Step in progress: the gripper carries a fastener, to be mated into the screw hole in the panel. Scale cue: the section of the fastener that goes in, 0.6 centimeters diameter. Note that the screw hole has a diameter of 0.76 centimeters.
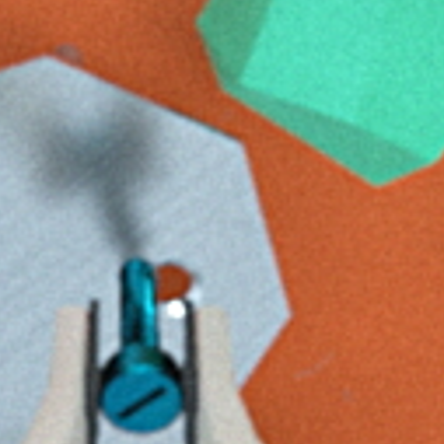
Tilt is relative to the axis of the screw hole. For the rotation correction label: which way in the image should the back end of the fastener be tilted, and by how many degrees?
Right, 6°
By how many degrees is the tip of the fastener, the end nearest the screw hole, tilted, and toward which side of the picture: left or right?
6° to the right
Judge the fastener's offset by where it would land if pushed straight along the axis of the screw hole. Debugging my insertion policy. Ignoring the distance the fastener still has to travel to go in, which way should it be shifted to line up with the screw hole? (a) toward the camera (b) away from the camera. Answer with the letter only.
b
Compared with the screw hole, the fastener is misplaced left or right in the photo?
Left
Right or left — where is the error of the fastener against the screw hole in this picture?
Left
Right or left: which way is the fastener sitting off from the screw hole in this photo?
left
